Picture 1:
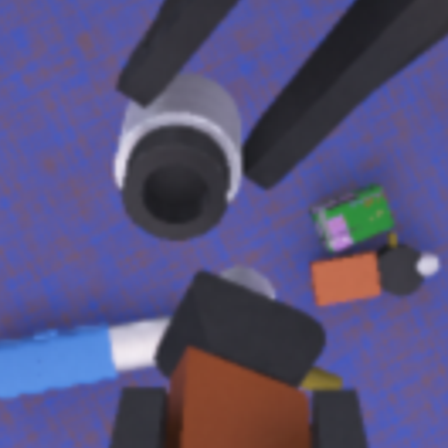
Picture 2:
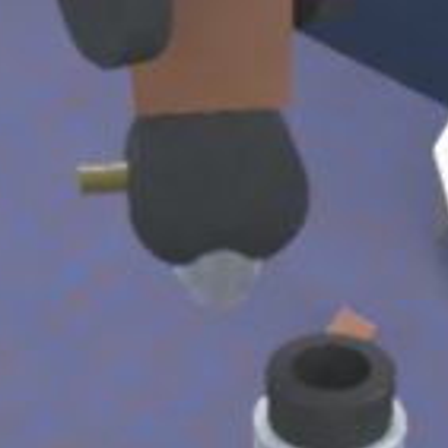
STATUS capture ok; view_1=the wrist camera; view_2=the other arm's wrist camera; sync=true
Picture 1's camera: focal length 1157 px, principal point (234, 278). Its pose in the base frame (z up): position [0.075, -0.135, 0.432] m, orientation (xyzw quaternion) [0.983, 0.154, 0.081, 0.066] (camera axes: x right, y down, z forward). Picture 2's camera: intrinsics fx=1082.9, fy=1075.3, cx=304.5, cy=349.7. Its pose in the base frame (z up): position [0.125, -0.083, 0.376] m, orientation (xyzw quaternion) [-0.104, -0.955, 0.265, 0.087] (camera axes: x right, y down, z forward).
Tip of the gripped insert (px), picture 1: (240, 284)
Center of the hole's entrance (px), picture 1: (175, 195)
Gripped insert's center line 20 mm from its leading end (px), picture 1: (239, 367)
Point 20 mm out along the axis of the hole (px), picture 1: (167, 266)
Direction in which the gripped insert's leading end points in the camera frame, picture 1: [0.01, -0.53, 0.85]
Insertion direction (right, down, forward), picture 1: [0.01, -0.53, 0.85]
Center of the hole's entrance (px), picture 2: (331, 367)
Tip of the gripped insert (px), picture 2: (219, 295)
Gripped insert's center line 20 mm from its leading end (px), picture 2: (212, 136)
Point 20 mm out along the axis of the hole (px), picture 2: (335, 219)
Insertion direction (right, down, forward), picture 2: [-0.01, 0.82, 0.57]
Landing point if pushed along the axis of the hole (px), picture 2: (221, 354)
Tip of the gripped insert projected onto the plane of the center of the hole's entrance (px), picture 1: (240, 253)
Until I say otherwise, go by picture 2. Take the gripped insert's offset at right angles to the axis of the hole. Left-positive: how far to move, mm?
-13.2 mm
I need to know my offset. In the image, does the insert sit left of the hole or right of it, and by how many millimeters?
Left of it, 13.2 mm
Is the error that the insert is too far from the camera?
Yes
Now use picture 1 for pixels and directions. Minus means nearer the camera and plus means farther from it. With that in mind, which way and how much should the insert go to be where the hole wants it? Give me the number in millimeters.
-9.1 mm
